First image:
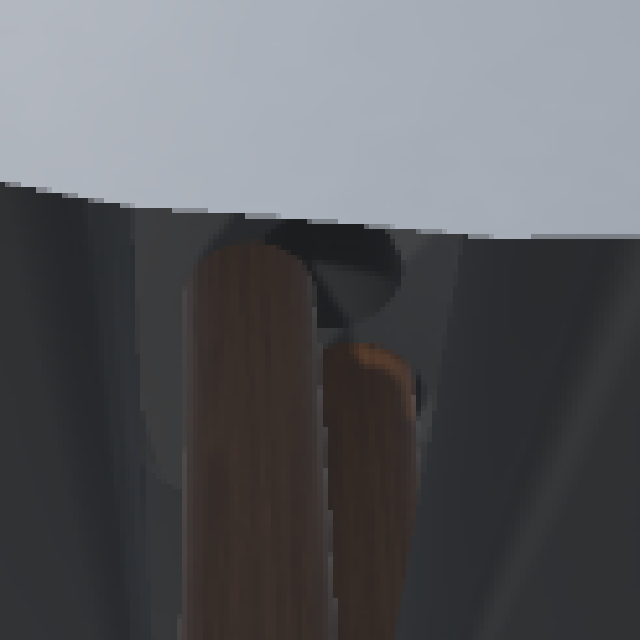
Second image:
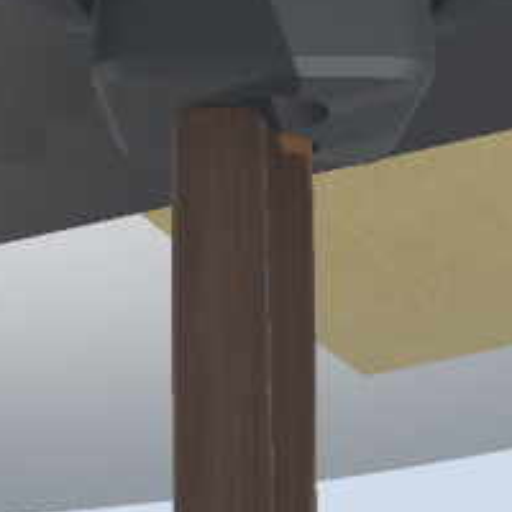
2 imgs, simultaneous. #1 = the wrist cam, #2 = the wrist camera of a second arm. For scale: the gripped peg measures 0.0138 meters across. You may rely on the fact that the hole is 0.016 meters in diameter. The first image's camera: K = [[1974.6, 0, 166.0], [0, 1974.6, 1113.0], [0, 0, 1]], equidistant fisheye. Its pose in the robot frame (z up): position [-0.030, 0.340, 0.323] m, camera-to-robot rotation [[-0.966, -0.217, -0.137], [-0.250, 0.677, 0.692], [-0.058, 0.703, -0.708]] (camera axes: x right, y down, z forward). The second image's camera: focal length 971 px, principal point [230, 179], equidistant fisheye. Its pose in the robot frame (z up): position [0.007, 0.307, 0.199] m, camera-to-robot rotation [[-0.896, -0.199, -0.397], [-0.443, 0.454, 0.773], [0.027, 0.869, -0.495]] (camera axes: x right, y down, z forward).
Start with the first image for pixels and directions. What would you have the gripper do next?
Move the gripped peg 8 mm right and 2 mm closer to the camera. Then slide it straight in.
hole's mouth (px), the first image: [327, 270]
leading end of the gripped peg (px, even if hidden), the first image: [250, 289]
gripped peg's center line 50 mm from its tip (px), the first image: [257, 609]
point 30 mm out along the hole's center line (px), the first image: [336, 450]
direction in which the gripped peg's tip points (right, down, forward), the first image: [0.02, -0.86, 0.52]
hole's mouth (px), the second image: [275, 114]
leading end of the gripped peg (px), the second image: [217, 117]
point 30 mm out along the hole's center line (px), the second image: [277, 318]
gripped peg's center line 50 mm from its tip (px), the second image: [222, 462]
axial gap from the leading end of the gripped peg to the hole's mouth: 0 mm
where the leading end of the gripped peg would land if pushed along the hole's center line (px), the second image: [217, 116]
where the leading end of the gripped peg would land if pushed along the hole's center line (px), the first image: [250, 288]
